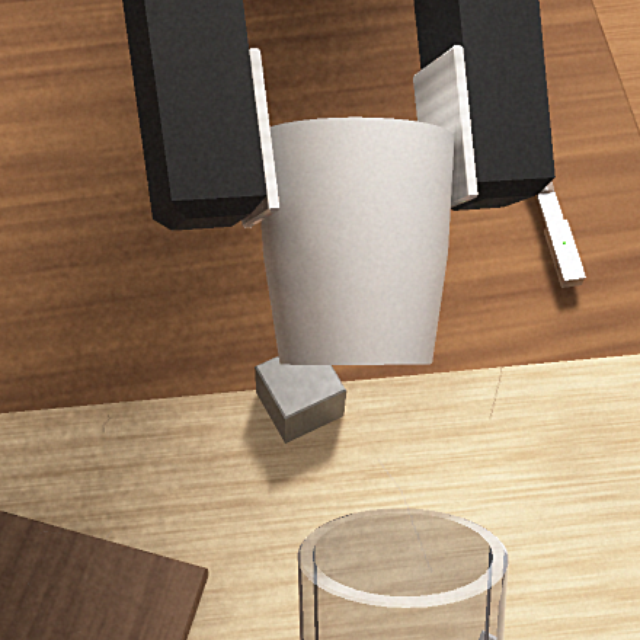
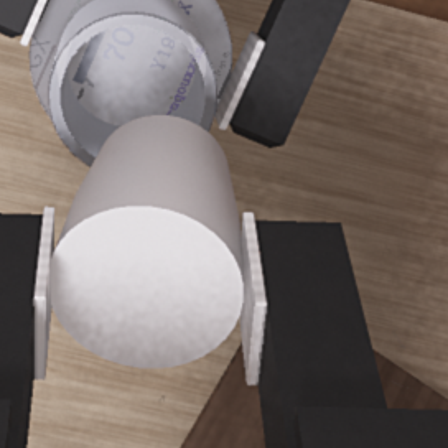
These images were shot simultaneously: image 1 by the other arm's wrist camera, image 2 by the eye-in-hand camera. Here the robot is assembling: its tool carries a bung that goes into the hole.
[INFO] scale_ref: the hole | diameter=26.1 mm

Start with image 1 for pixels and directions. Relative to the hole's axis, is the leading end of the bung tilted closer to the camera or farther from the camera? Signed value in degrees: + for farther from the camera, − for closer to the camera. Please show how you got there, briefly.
If it were straight, the bung would be seen about 72° from end-on
It's seen about 89° from end-on
Its rear end leans 89 - 72 = 17° farther from the camera, so its leading end points closer to the camera
Answer: -17

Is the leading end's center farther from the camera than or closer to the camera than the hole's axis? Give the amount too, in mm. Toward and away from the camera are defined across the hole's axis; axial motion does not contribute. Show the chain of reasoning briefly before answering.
Image 1: leading end at (356, 364), hole at (402, 551)
Image 2: leading end at (162, 173), hole at (132, 96)
Let g be the gap along the axis, d the offset away from image 1's camera, and s the offset to the right in image 1
s ≈ -6.8 mm
In image 1 it looks 25.8 mm out along the axis: 0.89 g + 0.46 d + 0.01 s = 25.8
In image 2 it looks 12.4 mm out along the axis: 0.21 g + 0.87 d - 0.44 s = 12.4
Solving: g = 26.8 mm, d = 4.3 mm
Answer: Farther, 4.3 mm

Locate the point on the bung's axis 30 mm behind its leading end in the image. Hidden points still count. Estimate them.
(355, 139)

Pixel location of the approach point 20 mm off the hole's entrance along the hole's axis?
(404, 422)

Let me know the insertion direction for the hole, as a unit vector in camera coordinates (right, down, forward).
[0.00, 0.91, 0.41]

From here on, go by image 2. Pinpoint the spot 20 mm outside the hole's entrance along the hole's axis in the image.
(133, 122)

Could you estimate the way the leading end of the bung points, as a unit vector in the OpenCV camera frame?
[0.09, -0.41, 0.91]

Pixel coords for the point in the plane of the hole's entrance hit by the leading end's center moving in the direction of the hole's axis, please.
(157, 132)

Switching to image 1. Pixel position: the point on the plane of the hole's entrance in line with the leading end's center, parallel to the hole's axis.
(356, 538)
